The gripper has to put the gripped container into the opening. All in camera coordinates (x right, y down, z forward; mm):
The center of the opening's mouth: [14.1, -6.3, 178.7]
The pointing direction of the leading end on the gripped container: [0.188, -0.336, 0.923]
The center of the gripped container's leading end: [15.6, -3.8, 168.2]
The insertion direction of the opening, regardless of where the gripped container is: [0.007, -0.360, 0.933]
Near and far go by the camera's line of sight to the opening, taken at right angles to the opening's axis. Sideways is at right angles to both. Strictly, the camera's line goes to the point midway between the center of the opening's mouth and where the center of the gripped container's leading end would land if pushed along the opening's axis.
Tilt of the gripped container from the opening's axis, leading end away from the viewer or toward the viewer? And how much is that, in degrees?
Away, 3°

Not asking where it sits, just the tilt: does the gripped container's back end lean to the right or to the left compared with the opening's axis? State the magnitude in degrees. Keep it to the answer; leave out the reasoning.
Left, 10°

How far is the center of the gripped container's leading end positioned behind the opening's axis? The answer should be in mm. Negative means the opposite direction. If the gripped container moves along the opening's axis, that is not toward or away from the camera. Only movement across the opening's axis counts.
-1.0

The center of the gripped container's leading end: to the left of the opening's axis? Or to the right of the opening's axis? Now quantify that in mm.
Right, 1.8 mm
